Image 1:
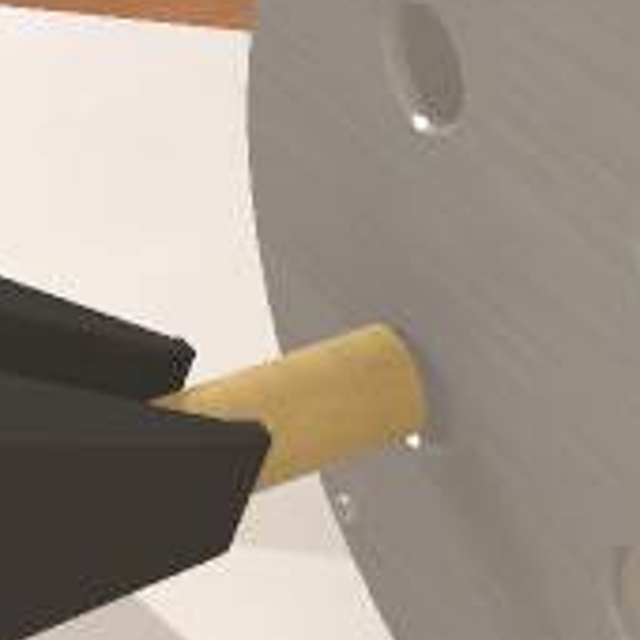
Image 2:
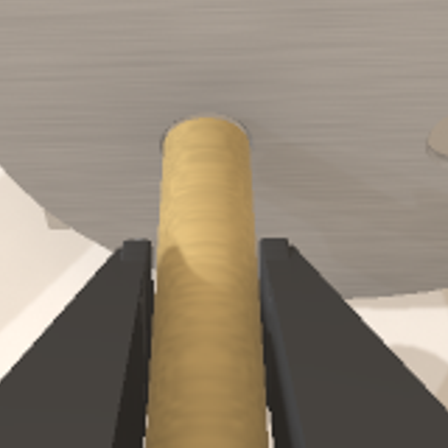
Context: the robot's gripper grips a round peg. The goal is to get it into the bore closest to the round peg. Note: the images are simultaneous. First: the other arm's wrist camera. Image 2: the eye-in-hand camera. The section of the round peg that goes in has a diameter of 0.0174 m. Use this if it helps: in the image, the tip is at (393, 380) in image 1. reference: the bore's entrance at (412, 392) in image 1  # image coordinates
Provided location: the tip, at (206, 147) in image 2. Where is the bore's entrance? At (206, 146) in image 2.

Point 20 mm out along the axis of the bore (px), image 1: (297, 434)
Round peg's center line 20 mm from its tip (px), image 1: (274, 422)
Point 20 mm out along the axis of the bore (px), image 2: (208, 227)
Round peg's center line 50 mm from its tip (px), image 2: (206, 411)
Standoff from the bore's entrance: 0.004 m
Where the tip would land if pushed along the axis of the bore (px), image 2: (206, 134)
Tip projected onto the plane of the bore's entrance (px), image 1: (413, 372)
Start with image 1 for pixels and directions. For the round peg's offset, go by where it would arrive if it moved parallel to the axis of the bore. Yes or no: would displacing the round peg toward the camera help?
No
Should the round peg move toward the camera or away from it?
away
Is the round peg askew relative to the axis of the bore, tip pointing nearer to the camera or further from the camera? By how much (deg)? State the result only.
Nearer, 1 degree
